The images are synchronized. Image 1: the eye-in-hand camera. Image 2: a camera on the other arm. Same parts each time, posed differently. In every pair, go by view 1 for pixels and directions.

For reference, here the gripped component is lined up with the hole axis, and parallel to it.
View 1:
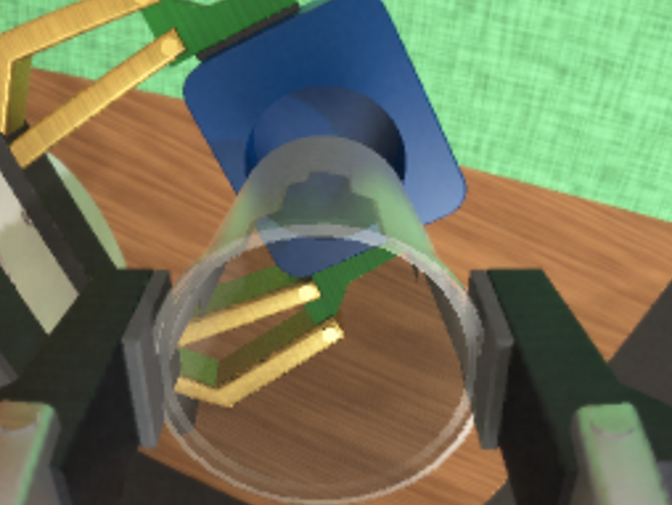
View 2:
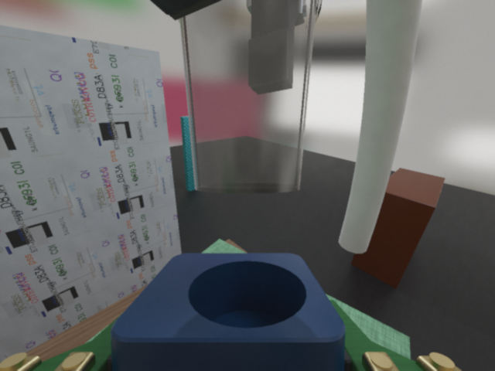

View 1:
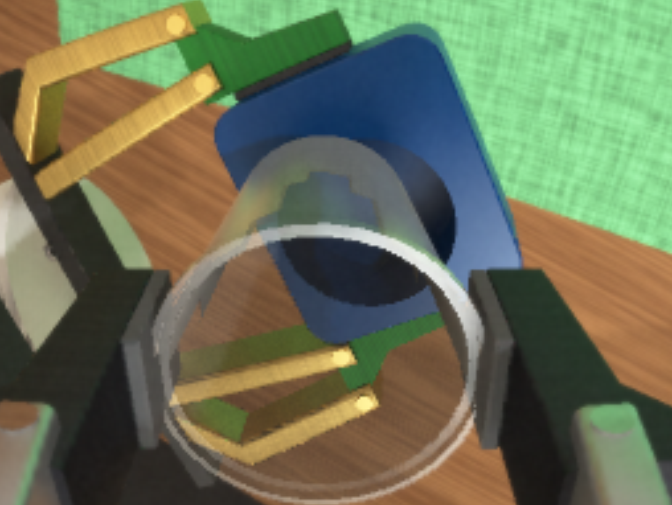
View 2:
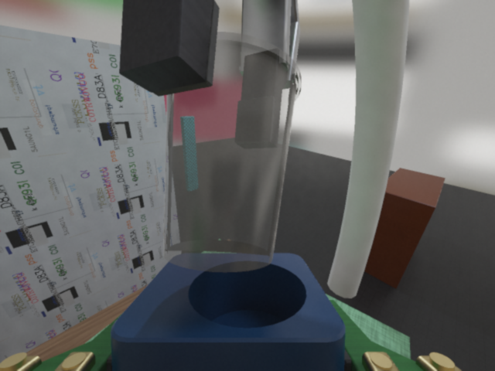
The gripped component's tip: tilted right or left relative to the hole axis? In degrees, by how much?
Left, 8°
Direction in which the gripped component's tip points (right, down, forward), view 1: [0.00, -0.39, 0.92]
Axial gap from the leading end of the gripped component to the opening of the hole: 13 mm
